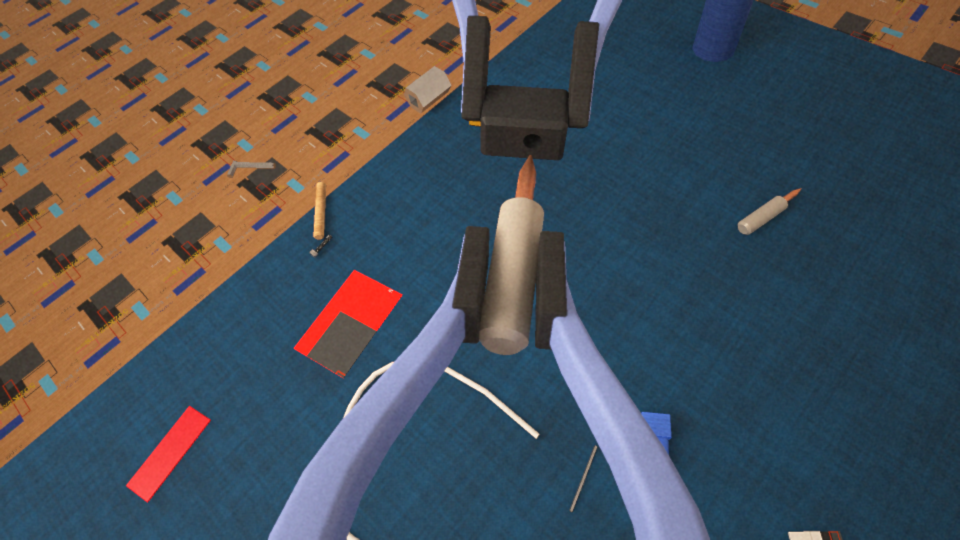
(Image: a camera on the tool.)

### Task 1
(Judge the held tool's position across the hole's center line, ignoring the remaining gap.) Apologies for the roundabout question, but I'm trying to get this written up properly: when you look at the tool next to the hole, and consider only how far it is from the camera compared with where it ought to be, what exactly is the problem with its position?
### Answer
It's too far from the camera
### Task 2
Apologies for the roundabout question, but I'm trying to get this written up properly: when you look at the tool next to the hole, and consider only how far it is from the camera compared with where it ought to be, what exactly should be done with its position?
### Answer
Move it closer to the camera
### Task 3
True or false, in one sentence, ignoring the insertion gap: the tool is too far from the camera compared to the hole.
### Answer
True, it is too far from the camera.
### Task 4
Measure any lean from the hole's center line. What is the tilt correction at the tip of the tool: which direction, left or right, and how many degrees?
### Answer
Left, 3°
